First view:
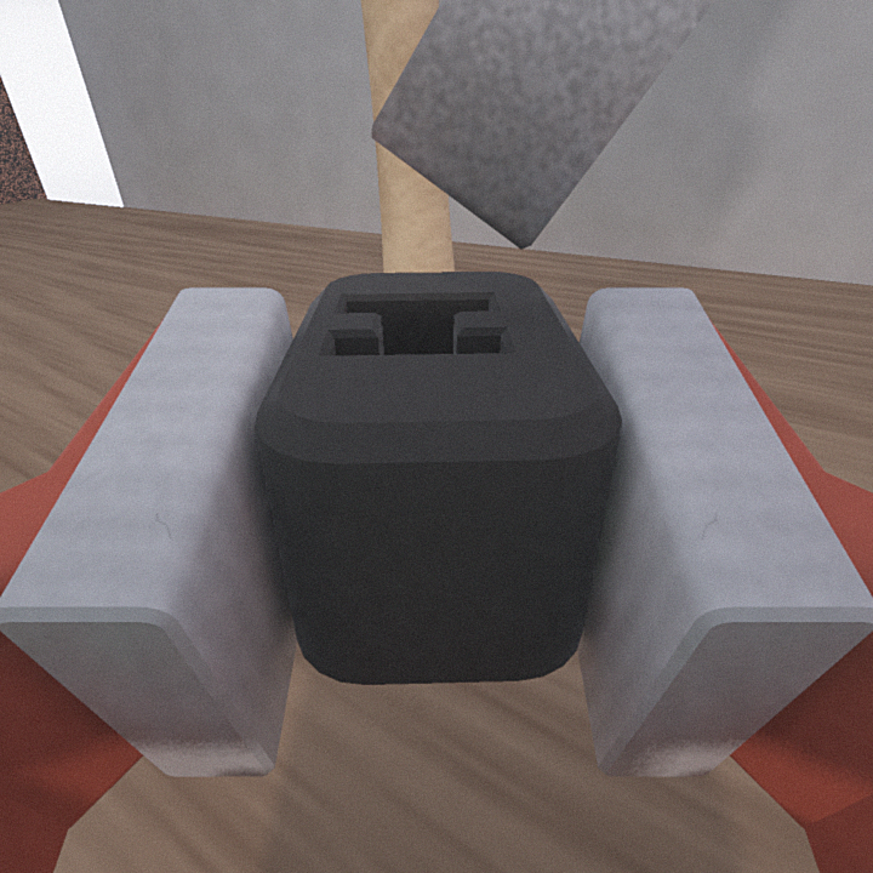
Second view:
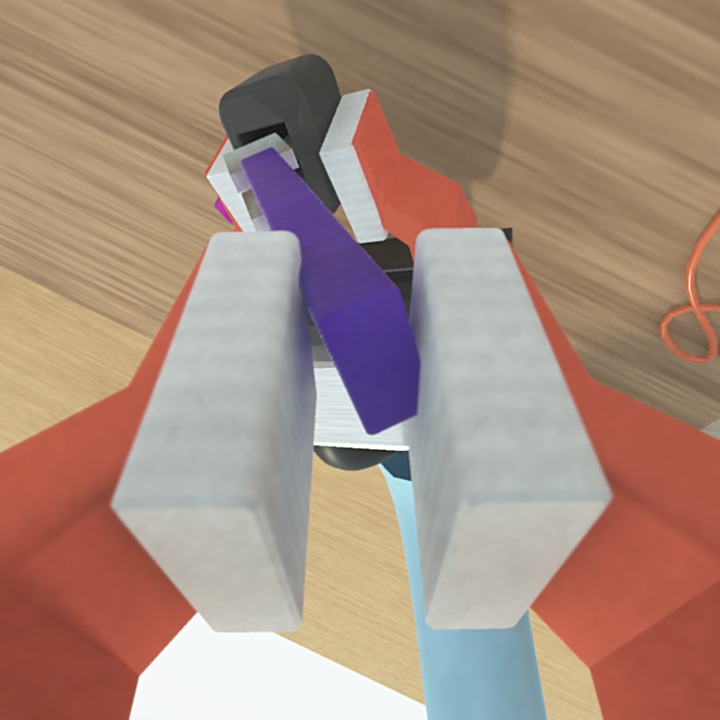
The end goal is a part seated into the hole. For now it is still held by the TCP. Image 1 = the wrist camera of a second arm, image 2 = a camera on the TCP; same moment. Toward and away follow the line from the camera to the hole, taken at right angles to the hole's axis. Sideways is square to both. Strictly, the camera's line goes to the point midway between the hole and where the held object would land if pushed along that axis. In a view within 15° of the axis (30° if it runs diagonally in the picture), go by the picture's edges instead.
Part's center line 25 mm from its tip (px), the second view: (277, 198)
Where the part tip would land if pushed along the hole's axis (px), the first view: (445, 318)
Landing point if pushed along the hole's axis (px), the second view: (278, 154)
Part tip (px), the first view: (445, 183)
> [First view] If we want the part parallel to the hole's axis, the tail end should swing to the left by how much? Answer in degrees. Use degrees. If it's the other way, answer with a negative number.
+35
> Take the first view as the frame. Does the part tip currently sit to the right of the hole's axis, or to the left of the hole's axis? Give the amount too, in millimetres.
2.4 mm right
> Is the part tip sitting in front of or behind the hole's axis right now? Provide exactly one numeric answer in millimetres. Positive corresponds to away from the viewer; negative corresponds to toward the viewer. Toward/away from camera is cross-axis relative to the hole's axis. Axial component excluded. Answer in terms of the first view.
+0.3
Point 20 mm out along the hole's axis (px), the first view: (410, 37)
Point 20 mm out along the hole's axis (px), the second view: (235, 190)
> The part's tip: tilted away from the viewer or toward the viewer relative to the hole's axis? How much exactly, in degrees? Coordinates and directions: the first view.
1° toward
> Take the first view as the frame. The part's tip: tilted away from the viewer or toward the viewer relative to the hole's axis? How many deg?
1° toward
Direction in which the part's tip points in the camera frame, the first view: [-0.57, 0.71, 0.41]
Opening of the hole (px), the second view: (271, 156)
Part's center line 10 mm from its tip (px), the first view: (528, 55)
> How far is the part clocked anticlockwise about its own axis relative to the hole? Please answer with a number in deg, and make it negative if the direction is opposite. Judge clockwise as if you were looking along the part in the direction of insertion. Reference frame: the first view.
+1
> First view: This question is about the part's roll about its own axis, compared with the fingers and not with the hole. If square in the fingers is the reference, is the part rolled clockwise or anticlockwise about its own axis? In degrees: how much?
18° anticlockwise
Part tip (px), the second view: (260, 171)
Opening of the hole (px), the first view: (417, 319)
